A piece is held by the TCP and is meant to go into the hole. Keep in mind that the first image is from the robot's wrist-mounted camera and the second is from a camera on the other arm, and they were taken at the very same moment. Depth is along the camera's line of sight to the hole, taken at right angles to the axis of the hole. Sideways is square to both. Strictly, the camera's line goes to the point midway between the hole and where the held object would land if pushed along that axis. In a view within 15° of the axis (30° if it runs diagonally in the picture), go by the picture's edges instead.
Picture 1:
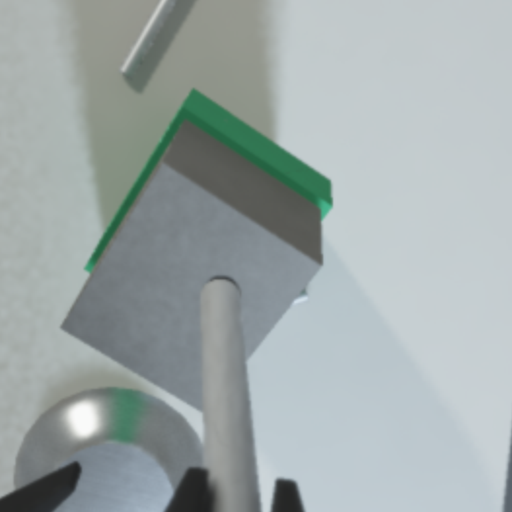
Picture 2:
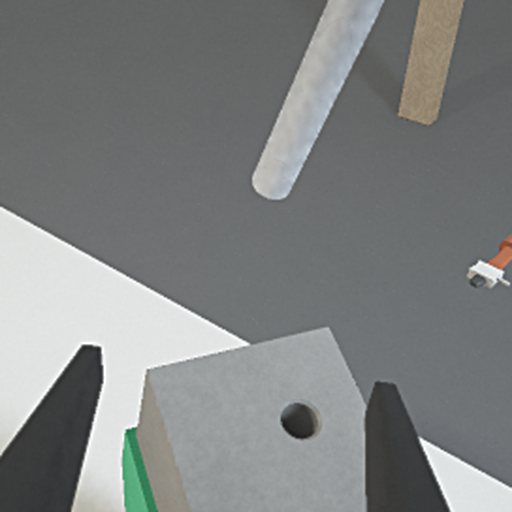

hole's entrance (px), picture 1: (221, 292)
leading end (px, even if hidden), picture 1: (219, 294)
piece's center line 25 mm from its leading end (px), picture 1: (224, 366)
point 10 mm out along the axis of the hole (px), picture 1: (217, 309)
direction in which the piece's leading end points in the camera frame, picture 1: [0.00, -0.54, 0.84]
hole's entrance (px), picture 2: (300, 419)
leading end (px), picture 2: (269, 187)
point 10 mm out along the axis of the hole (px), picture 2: (310, 402)
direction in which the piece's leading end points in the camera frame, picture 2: [-0.23, 0.62, 0.75]
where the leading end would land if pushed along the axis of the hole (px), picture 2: (222, 335)
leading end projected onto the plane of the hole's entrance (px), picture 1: (241, 194)
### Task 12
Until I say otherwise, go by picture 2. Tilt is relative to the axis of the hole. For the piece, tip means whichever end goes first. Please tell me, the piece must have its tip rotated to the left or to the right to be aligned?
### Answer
To the right.
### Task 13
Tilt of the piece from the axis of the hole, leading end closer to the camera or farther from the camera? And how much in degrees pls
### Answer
6° closer
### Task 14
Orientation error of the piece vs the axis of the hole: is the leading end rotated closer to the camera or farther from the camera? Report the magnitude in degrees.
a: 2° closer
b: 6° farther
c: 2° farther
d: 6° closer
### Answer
d
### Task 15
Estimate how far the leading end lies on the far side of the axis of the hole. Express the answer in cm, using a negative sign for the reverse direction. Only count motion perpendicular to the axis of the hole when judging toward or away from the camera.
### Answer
1.23
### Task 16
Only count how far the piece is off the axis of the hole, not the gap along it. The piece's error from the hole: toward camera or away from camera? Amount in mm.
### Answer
Away from camera, 12.3 mm.
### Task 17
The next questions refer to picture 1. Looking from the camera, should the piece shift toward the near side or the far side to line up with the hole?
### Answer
Far side
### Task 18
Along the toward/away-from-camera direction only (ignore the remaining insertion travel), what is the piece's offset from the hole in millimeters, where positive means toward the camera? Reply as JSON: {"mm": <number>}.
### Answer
{"mm": 28.5}
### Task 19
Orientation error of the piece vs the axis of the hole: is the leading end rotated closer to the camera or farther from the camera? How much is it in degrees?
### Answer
1° closer
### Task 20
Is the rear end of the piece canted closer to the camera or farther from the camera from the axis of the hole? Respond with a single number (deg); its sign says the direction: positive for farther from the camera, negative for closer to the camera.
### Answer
1
